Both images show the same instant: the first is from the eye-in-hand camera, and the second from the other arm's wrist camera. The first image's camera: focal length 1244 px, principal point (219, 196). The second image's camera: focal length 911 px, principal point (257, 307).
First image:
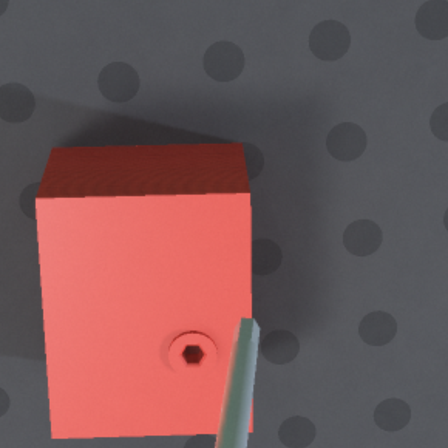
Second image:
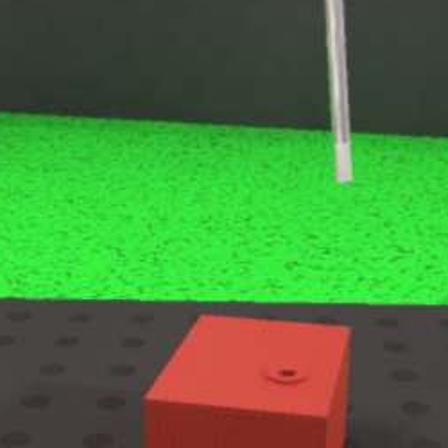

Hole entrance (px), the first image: (192, 355)
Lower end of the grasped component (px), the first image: (247, 327)
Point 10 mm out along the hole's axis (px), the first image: (193, 378)
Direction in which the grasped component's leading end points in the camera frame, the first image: [0.07, -0.28, 0.96]
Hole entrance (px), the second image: (286, 371)
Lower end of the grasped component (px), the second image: (343, 182)
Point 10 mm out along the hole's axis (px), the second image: (287, 333)
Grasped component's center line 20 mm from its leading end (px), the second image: (339, 101)
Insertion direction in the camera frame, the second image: [-0.01, 0.93, 0.36]
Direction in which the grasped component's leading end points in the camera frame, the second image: [0.08, 0.95, 0.29]
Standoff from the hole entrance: 41.7 mm
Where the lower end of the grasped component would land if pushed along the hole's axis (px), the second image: (336, 335)
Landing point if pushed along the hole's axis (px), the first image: (236, 238)

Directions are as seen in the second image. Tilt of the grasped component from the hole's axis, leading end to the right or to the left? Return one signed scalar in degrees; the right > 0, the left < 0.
6

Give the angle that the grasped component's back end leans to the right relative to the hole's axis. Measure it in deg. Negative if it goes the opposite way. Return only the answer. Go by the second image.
-6

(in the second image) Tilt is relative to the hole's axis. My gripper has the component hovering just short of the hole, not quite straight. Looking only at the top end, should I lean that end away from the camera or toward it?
Toward the camera.

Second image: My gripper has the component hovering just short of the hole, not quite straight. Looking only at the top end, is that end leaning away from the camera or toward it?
Away from the camera.

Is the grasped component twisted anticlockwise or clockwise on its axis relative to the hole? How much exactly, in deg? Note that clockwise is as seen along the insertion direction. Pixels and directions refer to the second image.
2° clockwise

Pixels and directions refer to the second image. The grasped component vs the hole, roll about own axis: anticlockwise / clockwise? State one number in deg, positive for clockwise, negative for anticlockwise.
2

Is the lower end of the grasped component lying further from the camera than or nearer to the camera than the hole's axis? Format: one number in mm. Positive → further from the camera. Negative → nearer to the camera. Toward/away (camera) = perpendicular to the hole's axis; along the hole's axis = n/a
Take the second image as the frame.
24.3

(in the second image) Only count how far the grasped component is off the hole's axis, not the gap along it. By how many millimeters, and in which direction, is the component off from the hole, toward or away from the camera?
24.3 mm away from the camera

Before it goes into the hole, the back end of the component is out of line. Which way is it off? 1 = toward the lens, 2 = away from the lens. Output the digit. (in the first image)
1
